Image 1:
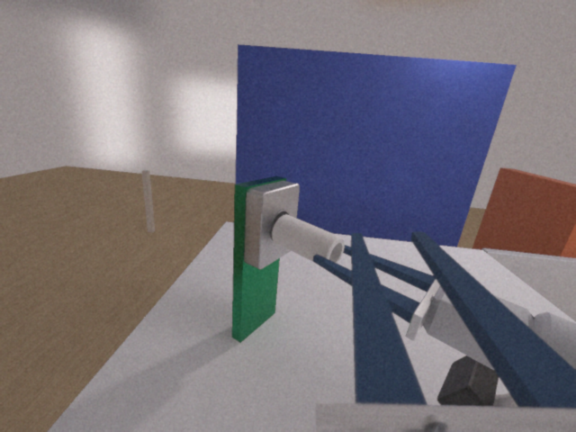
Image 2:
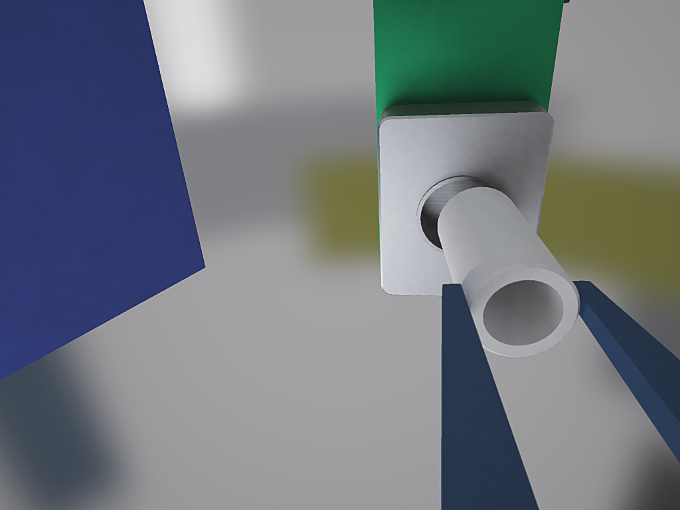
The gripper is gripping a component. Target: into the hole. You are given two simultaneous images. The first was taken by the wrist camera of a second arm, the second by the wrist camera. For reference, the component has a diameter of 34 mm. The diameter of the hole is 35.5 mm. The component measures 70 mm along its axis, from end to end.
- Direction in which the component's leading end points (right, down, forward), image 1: [-0.76, -0.32, 0.56]
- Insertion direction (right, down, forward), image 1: [-0.82, -0.26, 0.51]
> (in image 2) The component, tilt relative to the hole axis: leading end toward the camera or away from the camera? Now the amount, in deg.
Away, 2°
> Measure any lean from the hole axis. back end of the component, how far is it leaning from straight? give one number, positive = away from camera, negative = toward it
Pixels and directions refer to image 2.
-2°
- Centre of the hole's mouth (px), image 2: (460, 218)
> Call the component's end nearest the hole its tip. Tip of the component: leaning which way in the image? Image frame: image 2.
Left
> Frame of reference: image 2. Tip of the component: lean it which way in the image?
Right
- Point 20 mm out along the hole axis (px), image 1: (295, 230)
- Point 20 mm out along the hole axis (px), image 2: (463, 238)
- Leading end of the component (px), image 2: (477, 224)
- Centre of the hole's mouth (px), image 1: (281, 225)
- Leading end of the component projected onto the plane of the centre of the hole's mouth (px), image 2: (475, 217)
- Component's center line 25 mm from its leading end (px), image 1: (300, 237)
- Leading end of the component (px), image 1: (282, 229)
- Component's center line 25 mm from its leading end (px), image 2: (490, 249)
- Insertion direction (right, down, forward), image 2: [0.15, -0.49, 0.86]
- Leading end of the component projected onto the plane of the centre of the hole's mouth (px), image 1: (277, 227)
